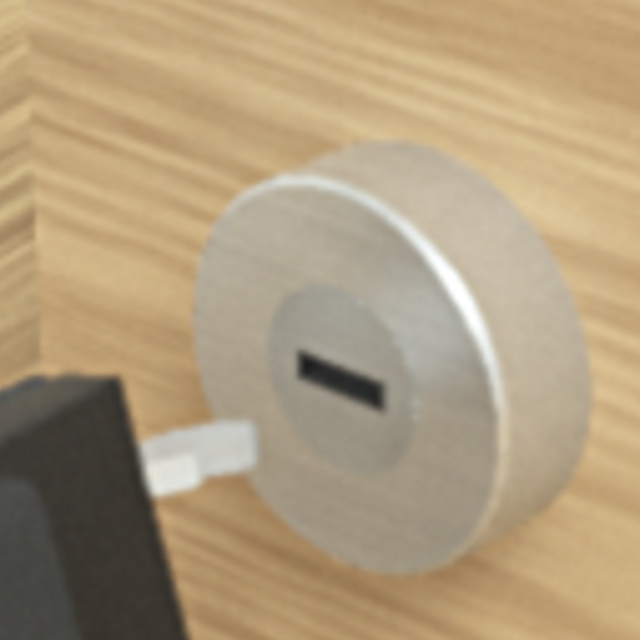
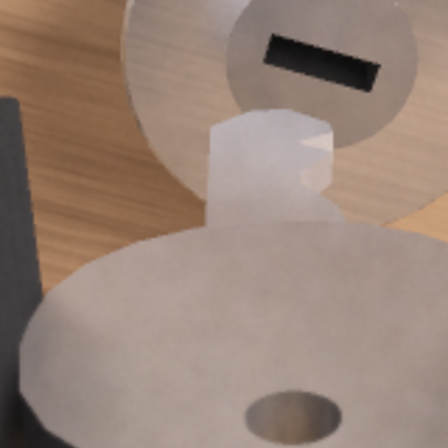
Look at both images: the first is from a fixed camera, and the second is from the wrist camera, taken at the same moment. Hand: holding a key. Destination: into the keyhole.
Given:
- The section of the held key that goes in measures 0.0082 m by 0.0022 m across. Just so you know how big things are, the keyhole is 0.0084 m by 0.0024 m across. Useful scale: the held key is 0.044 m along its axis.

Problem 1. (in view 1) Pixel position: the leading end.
[243, 436]
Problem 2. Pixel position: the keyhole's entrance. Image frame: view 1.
[341, 380]
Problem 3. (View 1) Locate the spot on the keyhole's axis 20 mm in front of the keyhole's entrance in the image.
[135, 481]
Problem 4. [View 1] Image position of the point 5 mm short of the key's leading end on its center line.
[192, 456]
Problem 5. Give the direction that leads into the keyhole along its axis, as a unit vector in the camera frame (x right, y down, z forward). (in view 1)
[0.65, -0.32, 0.68]
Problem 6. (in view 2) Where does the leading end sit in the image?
[271, 124]
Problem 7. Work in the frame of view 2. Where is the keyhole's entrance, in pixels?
[321, 63]
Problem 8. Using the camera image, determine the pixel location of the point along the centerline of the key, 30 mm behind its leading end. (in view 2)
[285, 338]
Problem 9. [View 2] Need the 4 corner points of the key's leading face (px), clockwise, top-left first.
[253, 110], [288, 109], [288, 139], [253, 140]
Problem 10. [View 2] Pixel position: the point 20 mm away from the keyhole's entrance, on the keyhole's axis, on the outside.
[332, 190]
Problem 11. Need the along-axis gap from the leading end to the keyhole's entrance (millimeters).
7 mm
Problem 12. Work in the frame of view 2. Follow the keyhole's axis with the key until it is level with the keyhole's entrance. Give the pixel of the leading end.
[271, 86]
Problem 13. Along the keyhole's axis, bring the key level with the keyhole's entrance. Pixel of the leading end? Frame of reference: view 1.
[309, 404]
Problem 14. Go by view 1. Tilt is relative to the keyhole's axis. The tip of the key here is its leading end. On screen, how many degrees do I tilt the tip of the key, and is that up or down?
4°, up
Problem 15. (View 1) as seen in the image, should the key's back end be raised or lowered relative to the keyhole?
it should be lowered.
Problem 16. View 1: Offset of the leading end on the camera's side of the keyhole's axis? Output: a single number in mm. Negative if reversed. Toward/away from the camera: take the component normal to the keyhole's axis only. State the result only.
-4
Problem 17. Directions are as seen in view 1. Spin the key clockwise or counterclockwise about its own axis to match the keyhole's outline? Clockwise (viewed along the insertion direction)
clockwise
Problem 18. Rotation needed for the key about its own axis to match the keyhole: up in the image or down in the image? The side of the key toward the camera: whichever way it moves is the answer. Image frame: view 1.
down
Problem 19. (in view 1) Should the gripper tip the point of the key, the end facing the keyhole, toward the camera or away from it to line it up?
Toward the camera
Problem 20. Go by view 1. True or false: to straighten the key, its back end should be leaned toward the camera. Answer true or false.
false
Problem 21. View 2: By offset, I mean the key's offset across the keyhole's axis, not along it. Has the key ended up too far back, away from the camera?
Yes
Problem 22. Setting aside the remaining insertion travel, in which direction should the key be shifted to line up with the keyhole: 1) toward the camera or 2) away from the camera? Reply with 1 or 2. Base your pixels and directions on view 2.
1
